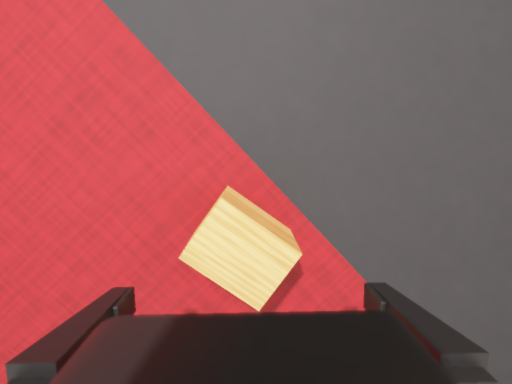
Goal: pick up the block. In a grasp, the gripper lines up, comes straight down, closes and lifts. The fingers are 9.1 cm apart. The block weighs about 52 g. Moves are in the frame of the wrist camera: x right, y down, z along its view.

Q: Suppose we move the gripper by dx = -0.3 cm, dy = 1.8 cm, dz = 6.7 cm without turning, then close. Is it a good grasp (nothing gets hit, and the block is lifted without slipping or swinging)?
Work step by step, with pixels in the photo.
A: Open fingertips: (172, 290) and (320, 288)
Their height above the table: 1.5 cm
Way in: clear.
The fingers overlap it by 3.2 cm from their tips.
They only catch its edge, so the first finger pushes it aside.
Answer: No.

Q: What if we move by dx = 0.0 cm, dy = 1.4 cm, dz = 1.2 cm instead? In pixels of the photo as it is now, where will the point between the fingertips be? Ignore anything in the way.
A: (250, 319)
